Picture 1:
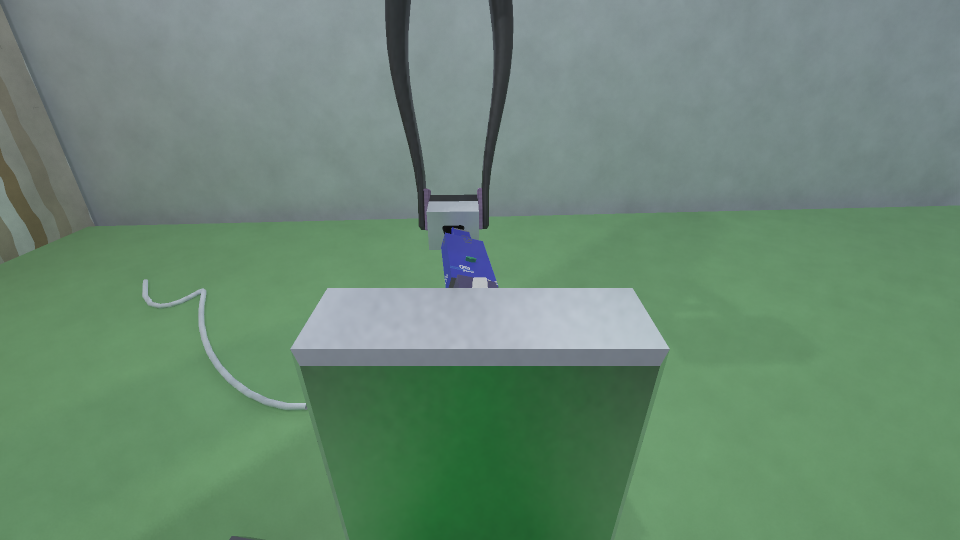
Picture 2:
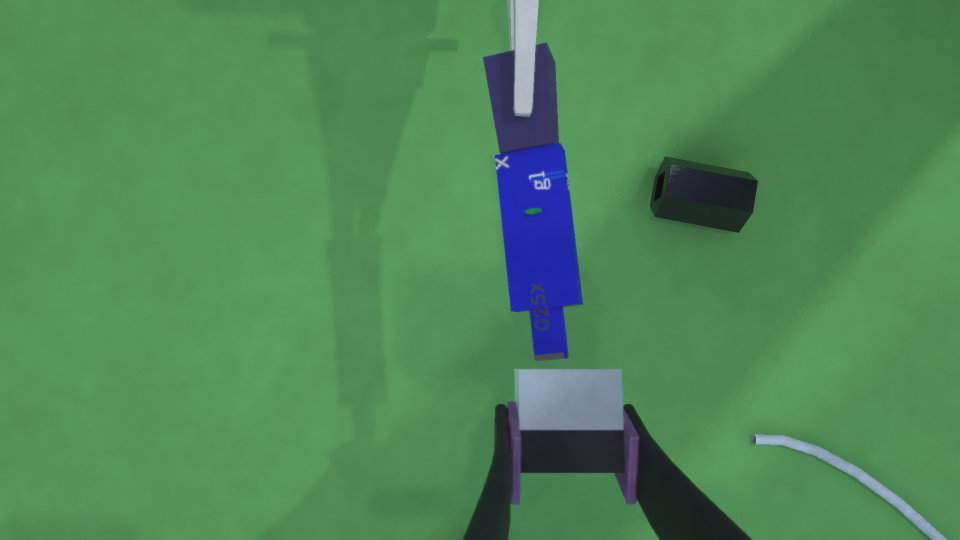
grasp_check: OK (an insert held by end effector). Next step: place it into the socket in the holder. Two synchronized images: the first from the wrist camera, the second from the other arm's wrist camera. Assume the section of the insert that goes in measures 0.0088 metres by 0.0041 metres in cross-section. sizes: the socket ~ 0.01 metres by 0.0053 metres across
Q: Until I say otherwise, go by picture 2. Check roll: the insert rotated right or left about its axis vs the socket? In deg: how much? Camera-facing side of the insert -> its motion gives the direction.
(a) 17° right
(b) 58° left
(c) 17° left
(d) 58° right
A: c
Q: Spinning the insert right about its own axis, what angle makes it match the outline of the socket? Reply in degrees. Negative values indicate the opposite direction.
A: 17
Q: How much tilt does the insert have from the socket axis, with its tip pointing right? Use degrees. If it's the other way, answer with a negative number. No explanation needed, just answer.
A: 5
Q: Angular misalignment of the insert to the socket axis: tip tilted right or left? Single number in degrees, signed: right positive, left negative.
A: 5
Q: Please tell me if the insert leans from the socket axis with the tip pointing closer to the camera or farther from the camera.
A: farther
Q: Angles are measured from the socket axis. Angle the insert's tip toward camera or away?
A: toward
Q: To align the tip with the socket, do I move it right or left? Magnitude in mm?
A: 2.9 mm right
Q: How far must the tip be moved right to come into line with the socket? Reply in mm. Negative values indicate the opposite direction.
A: 2.9
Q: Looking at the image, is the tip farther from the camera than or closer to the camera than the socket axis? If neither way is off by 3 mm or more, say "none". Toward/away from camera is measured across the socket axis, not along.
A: none
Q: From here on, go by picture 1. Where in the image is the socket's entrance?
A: (453, 231)
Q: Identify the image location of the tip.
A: (459, 233)
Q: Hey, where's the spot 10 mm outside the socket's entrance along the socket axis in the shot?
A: (452, 239)
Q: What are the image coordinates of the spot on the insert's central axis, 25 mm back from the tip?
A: (464, 255)
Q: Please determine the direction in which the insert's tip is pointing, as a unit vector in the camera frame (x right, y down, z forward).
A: [-0.13, -0.46, 0.88]
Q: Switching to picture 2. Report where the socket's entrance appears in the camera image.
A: (564, 369)
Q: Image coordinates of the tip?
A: (552, 359)
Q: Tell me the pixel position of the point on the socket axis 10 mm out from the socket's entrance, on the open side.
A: (563, 329)
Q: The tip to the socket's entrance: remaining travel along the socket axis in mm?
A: 2.4 mm
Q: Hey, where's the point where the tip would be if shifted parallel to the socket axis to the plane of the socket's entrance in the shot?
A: (553, 369)
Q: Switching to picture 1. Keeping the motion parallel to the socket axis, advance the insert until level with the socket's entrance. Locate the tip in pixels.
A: (459, 230)
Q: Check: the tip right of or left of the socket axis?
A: right
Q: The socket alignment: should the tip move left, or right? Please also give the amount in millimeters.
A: 3.0 mm left
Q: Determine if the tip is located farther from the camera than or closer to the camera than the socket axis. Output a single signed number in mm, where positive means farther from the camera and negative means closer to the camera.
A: -0.2
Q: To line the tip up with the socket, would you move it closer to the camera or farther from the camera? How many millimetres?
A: 0.2 mm farther
